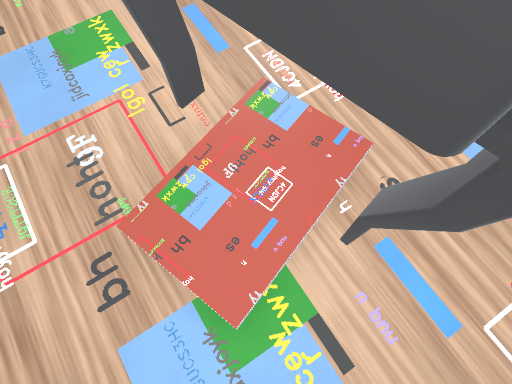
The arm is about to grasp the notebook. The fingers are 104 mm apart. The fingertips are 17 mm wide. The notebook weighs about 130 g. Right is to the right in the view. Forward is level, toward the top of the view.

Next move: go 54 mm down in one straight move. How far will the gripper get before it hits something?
About 47 mm
